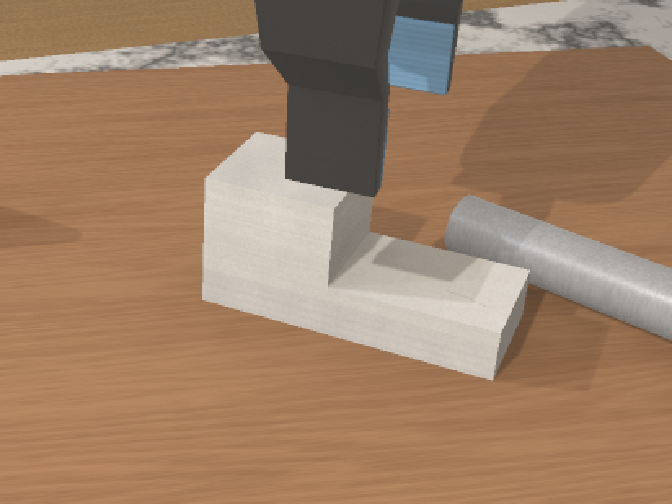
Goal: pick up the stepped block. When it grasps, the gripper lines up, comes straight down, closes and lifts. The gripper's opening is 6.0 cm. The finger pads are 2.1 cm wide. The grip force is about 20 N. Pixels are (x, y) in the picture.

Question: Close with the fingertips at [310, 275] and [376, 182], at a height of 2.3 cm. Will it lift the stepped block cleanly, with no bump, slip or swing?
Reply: Yes
